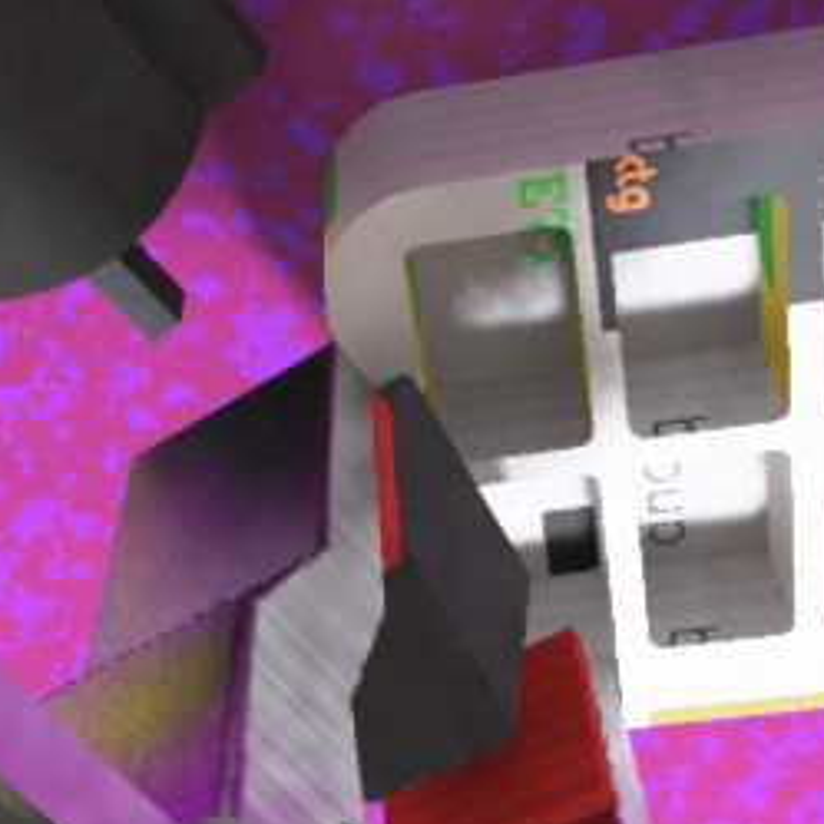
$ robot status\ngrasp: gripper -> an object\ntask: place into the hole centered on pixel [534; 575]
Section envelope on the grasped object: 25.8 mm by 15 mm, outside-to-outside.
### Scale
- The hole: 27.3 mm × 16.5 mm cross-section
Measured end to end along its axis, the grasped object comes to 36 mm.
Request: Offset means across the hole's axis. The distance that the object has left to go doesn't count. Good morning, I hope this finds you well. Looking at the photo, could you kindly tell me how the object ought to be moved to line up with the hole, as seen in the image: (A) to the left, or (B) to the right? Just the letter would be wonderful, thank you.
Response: B

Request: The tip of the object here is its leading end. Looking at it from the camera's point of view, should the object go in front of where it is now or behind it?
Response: behind

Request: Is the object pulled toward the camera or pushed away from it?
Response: pulled

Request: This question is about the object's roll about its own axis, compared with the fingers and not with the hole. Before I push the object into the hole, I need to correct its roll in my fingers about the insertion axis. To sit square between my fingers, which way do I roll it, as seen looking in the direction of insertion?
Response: Counterclockwise

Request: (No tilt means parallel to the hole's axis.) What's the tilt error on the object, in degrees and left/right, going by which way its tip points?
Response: 6° right

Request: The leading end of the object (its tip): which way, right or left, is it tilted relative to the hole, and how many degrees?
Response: Right, 6°

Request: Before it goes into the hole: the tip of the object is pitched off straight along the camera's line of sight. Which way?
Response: Away from the lens

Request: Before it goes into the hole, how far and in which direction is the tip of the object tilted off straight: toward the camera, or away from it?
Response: 22° away from the camera

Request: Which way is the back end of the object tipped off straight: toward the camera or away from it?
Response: The back end is tipped toward the camera.

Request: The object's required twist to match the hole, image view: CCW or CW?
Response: CW
